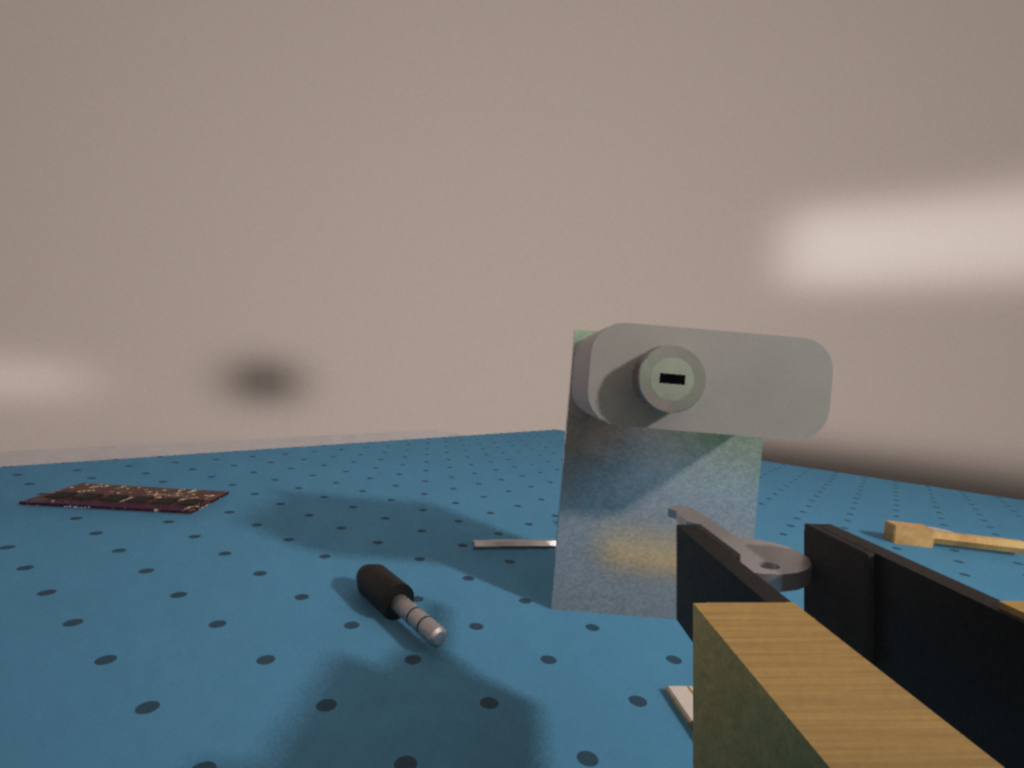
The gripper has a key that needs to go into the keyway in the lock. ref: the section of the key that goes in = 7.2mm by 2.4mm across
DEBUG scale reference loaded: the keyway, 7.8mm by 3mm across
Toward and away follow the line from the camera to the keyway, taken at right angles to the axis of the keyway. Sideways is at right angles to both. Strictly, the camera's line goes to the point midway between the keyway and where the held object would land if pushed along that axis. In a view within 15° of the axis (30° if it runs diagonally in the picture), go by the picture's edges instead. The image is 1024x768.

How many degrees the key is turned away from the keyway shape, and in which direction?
5° counterclockwise
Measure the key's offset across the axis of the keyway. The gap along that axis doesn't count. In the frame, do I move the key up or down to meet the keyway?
up
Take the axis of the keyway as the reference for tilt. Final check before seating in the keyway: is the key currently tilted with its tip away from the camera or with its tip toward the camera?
It is tilted with its tip 4° toward the camera.
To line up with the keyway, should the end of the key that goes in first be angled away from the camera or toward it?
away
